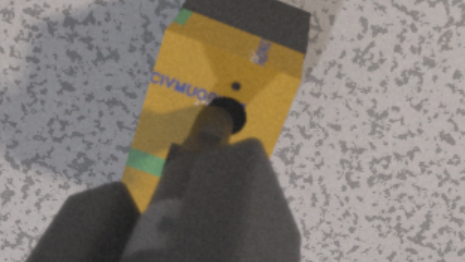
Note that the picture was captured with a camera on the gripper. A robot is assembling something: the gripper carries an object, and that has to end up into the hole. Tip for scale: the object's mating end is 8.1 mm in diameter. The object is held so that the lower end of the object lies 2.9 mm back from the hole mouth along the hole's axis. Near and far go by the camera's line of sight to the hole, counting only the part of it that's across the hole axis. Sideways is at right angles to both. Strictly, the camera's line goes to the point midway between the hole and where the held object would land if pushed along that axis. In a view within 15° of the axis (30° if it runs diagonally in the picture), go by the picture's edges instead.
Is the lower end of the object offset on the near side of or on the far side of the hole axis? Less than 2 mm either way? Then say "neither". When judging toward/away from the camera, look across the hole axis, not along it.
neither

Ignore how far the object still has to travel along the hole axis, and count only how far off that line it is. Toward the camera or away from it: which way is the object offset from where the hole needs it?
Away

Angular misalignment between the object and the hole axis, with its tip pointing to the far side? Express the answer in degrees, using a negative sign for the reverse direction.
0
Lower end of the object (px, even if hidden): (214, 123)
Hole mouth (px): (225, 116)
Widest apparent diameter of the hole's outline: 43 px
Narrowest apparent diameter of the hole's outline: 39 px
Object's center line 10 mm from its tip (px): (207, 143)
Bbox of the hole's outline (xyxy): [204, 96, 247, 136]
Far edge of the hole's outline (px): (218, 134)
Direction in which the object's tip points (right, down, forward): [0.01, -0.44, 0.90]
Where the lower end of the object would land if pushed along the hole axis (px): (216, 117)
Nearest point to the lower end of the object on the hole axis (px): (223, 121)
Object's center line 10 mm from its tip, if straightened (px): (206, 142)
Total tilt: 1 degree
